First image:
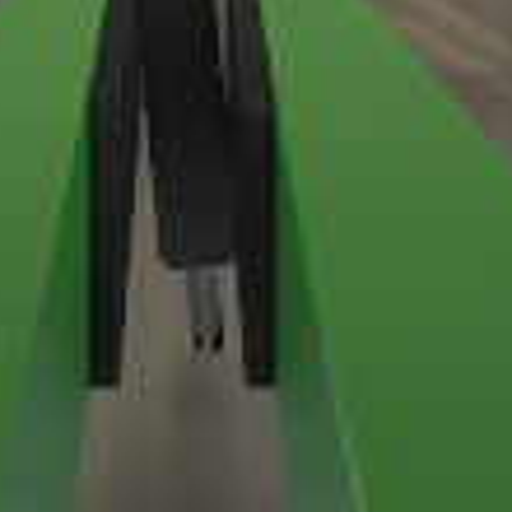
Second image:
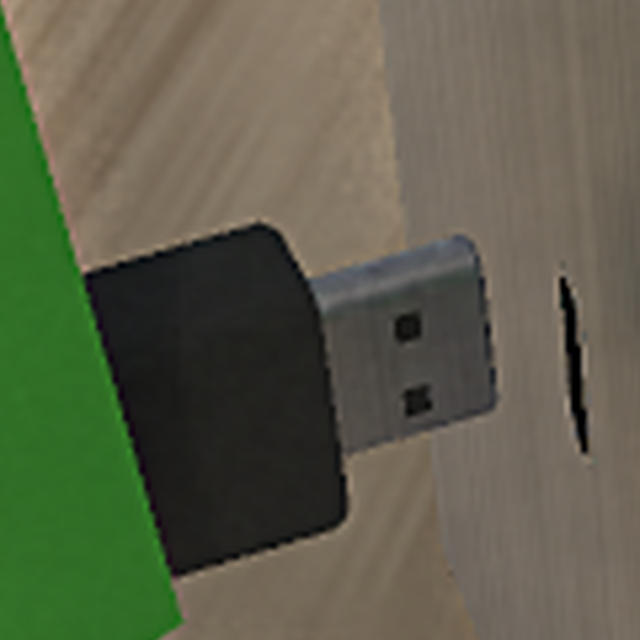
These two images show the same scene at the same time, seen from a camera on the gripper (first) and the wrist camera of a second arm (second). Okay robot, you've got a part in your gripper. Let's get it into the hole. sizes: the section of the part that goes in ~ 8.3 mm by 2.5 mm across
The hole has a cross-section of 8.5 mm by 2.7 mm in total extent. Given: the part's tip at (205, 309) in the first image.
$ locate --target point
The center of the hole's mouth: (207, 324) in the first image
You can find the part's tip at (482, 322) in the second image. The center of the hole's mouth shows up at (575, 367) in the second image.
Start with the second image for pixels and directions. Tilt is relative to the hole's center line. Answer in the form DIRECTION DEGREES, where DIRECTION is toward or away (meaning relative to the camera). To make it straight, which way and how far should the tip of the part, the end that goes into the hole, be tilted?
toward 4
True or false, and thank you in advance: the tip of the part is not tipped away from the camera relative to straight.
False
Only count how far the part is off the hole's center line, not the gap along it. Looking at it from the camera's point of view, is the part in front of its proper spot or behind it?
front
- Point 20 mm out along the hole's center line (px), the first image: (207, 106)
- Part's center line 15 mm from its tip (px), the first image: (189, 140)
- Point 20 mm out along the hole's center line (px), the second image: (84, 480)
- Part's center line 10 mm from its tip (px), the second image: (239, 394)
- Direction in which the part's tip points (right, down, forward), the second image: [0.95, -0.28, 0.17]
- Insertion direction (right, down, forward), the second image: [0.97, -0.22, 0.10]
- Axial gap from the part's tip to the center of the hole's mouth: 4 mm
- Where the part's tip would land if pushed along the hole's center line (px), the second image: (571, 302)
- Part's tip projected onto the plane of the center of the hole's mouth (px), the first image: (205, 349)
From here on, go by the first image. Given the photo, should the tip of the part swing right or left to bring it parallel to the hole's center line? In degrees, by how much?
5° left
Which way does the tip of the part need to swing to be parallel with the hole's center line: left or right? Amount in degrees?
5° left
